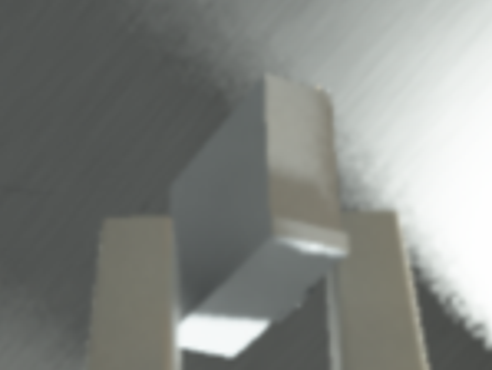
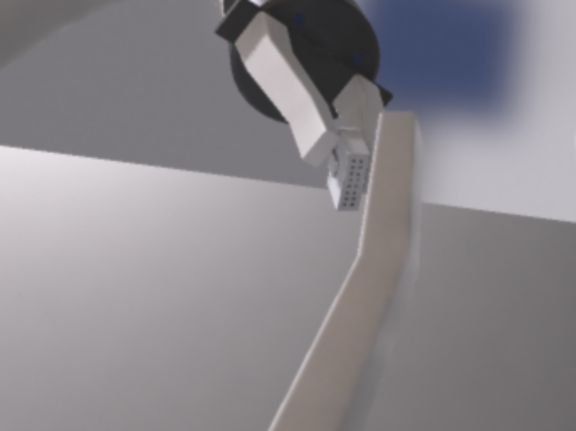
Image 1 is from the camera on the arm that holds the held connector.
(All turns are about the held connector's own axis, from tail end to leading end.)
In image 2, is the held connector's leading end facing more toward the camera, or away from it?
Toward
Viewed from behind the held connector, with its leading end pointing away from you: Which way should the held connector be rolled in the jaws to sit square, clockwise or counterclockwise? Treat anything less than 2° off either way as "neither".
Counterclockwise
